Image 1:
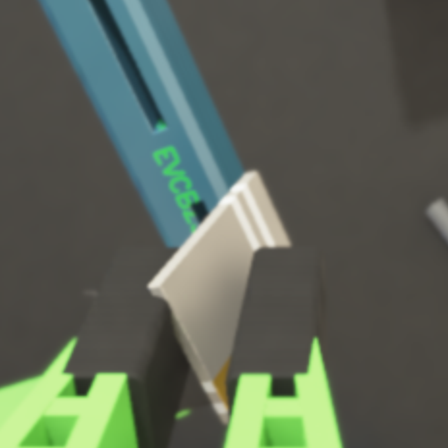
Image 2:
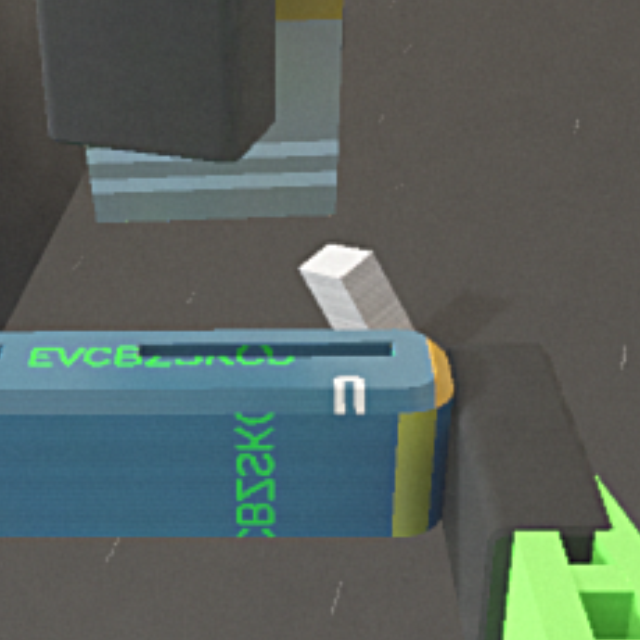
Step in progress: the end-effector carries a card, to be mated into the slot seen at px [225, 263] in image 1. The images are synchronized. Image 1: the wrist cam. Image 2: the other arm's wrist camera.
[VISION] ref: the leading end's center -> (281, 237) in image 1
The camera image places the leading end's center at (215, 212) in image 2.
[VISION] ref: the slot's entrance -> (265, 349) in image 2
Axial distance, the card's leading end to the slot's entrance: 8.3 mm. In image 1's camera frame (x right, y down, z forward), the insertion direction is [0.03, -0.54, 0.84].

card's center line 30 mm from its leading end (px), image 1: (199, 349)
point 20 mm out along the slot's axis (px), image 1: (209, 324)
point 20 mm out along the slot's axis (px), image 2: (265, 153)
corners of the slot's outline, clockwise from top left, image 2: (140, 344), (391, 342), (394, 355), (138, 357)
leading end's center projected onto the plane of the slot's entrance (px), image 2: (217, 286)
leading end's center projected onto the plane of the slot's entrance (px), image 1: (285, 215)
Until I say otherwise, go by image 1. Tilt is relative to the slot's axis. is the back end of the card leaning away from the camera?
yes
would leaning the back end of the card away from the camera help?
no
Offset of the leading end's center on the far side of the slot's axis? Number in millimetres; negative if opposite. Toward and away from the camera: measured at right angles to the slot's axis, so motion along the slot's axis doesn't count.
-11.5
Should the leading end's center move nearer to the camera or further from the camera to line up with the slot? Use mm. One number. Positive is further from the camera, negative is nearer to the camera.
+11.5
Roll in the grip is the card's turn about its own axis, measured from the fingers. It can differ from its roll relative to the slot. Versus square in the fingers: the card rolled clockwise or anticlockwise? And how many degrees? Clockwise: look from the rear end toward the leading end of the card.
anticlockwise, 21°
